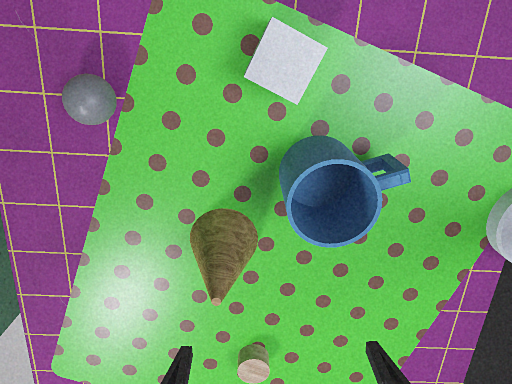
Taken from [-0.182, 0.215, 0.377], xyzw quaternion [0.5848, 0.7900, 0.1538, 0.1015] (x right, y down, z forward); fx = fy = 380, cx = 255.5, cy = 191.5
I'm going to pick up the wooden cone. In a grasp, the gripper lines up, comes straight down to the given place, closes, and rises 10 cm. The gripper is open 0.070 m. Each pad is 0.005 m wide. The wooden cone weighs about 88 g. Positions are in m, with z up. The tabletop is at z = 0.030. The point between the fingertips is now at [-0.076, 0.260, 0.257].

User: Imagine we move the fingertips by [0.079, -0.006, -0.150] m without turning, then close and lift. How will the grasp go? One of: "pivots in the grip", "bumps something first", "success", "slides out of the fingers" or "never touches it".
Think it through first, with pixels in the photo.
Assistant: Open fingertips: [186, 285] and [270, 283]
Their height above the table: 0.077 m
Way in: clear.
The fingers overlap it by 0.024 m from their tips.
Width at the pads: 0.021 m
Once gripped, the pads press on it about 15° from head-on.
Weight: about 88 g
Center of mass: [222, 253], 0.001 m horizontally from the middle of where it's gripped
The pads can hold that.
Answer: success

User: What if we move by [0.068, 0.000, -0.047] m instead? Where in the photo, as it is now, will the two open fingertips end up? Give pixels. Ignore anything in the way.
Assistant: [175, 378] and [296, 375]

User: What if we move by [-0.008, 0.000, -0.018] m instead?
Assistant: [202, 306] and [360, 302]

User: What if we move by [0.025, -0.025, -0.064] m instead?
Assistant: [155, 290] and [277, 287]
